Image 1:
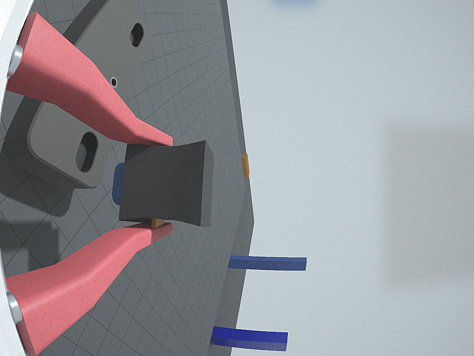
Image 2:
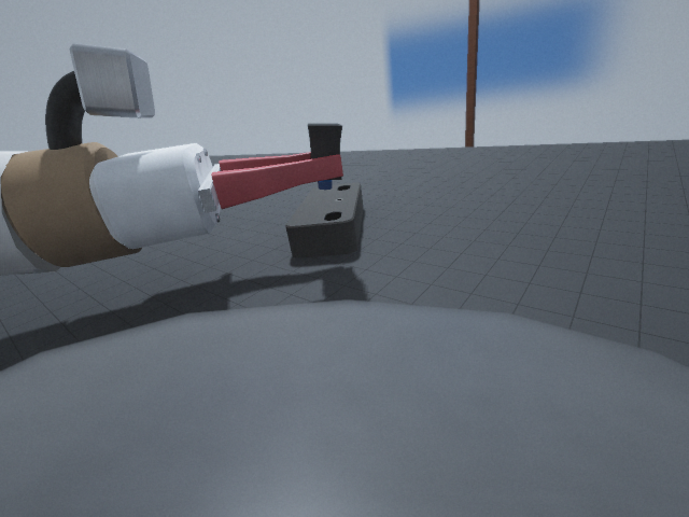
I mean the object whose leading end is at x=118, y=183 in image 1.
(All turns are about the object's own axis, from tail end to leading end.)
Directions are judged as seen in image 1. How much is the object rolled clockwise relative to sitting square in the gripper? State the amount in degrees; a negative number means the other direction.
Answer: +9.9
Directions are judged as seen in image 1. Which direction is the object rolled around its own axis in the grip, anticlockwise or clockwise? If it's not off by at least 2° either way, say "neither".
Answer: Clockwise
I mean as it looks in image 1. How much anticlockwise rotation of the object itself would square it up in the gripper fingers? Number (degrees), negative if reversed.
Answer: +9.9
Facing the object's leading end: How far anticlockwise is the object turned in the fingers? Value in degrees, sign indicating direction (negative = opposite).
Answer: +9.9
